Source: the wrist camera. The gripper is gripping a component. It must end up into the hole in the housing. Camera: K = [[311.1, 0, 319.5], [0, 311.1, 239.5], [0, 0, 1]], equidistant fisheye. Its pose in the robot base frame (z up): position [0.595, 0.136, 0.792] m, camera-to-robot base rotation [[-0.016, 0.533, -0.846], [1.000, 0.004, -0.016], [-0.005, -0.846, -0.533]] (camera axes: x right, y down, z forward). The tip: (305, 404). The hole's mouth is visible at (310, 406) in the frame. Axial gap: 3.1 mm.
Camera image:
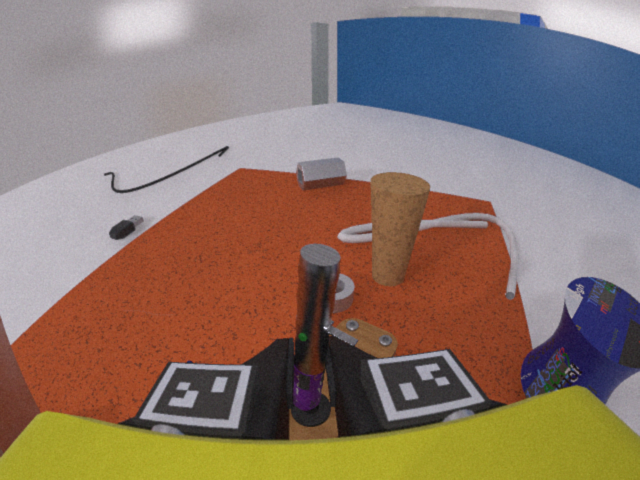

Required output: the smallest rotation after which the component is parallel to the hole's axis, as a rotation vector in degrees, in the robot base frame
[5, 1, 0]
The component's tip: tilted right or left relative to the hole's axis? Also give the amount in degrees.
Left, 5 degrees
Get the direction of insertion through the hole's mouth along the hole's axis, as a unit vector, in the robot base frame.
[0.00, 0.00, -1.00]
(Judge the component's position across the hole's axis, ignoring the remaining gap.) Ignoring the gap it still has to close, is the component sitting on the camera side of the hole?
Yes
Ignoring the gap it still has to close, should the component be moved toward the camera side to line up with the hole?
No
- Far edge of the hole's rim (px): (310, 399)
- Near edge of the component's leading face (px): (305, 411)
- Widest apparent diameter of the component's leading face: 15 px
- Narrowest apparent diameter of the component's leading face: 13 px
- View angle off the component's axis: 28 degrees
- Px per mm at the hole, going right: 3.0
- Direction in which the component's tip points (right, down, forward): [-0.08, 0.85, 0.53]
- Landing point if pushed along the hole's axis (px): (305, 409)
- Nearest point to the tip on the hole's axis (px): (310, 402)
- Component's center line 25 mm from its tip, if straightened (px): (301, 361)
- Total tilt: 5 degrees
